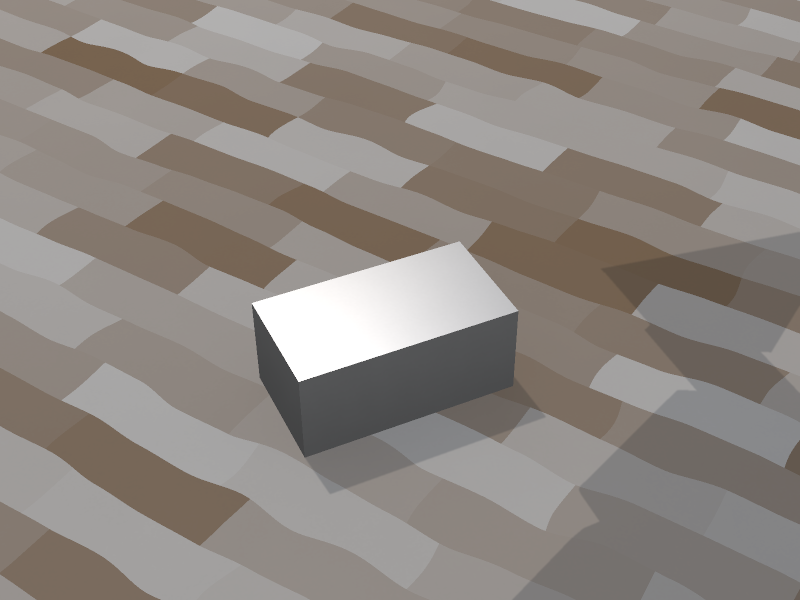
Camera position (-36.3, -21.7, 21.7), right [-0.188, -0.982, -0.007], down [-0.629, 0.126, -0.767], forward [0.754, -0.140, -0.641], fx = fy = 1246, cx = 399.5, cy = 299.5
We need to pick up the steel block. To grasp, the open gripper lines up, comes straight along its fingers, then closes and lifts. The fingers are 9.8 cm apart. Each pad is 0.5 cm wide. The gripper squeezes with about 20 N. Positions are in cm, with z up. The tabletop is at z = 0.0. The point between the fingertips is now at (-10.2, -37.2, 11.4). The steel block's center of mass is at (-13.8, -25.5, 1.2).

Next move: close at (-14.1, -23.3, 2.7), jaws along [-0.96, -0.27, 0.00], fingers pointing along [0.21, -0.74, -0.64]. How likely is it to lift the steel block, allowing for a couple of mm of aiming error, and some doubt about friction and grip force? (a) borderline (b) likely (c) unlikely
a
